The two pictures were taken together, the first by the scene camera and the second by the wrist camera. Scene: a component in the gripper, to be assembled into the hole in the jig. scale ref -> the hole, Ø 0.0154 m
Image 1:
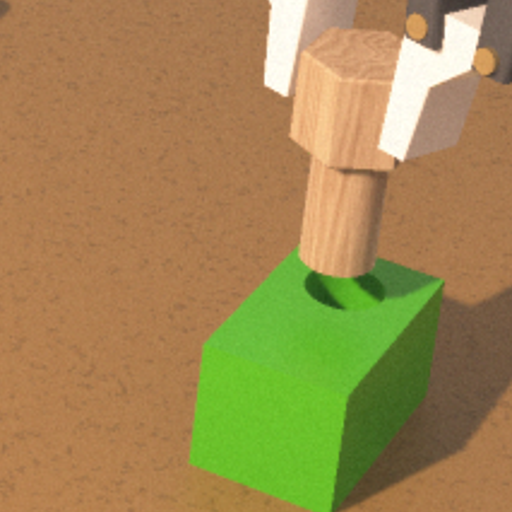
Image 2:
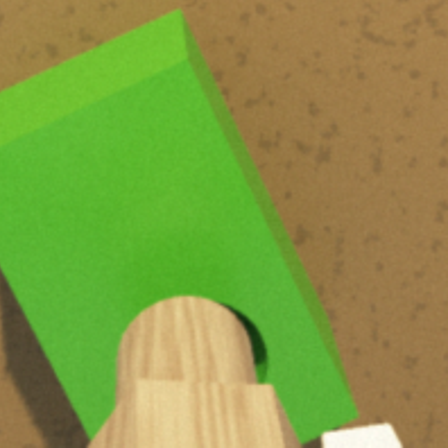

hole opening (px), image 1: (345, 288)
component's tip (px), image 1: (337, 256)
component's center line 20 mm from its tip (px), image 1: (350, 161)
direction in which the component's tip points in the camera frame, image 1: [-0.10, 0.92, 0.38]
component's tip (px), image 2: (184, 360)
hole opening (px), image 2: (199, 365)
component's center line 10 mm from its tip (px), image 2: (188, 408)
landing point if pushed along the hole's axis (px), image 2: (181, 321)
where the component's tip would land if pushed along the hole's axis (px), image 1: (330, 300)
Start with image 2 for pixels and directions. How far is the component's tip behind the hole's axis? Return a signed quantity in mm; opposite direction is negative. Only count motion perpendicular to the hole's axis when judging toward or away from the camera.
-5.5
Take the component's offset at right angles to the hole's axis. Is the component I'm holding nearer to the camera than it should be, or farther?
It's nearer than it should be.
